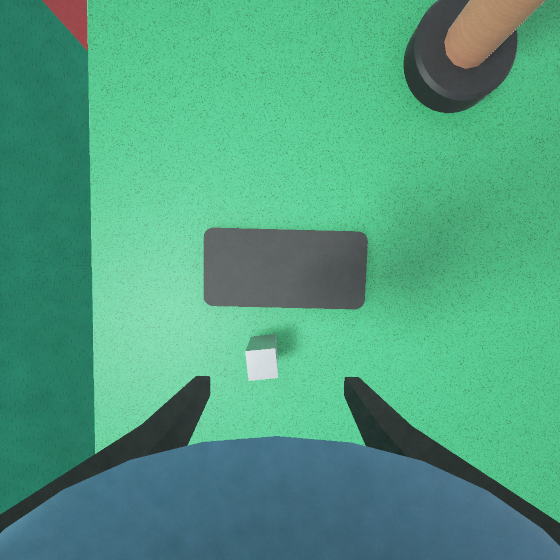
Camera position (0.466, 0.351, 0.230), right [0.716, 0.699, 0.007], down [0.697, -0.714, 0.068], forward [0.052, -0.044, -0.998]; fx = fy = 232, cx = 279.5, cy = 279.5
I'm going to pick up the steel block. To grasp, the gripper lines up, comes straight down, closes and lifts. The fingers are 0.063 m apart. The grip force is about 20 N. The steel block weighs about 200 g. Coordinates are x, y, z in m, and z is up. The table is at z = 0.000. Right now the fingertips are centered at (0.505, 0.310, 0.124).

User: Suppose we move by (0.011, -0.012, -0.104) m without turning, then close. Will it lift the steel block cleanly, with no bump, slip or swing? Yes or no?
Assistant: Yes

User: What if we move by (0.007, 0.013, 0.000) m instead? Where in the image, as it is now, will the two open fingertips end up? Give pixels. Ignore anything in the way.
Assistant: (240, 375) and (374, 375)

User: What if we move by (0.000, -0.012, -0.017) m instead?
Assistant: (204, 384) and (320, 385)
